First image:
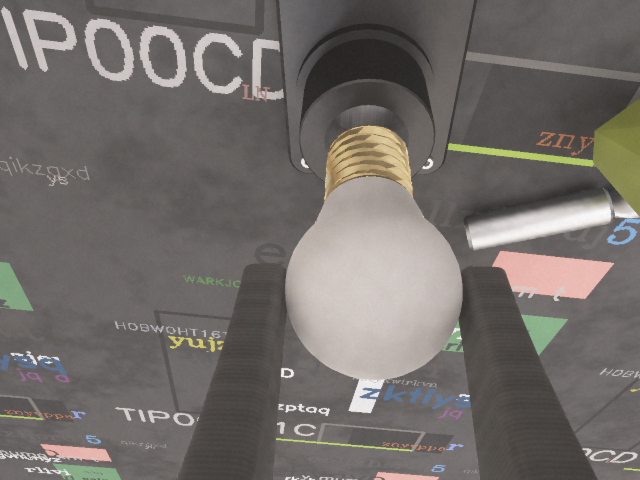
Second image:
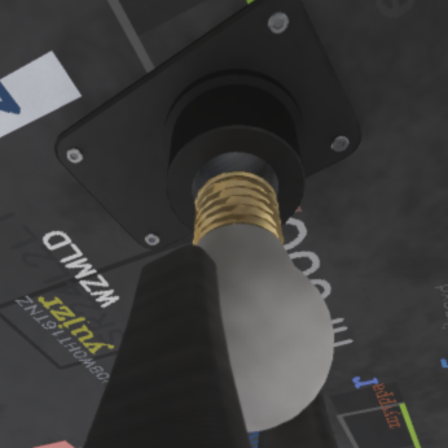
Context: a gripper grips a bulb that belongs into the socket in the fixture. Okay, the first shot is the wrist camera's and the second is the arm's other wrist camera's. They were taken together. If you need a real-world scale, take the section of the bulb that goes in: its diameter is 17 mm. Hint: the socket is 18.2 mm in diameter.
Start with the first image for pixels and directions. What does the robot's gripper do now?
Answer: It's lined up and straight, so slide it straight in.
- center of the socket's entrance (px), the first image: [366, 142]
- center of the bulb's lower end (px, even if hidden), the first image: [366, 156]
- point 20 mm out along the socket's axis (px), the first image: [368, 205]
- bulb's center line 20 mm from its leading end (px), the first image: [369, 223]
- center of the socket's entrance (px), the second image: [235, 190]
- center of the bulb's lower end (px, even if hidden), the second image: [236, 203]
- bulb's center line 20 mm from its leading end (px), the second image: [238, 272]
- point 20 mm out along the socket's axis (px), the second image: [237, 254]
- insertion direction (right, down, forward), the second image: [0.04, -0.72, 0.69]
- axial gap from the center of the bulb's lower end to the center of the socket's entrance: 4.8 mm
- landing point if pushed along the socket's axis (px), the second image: [235, 189]
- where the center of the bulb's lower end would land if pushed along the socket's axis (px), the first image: [366, 143]
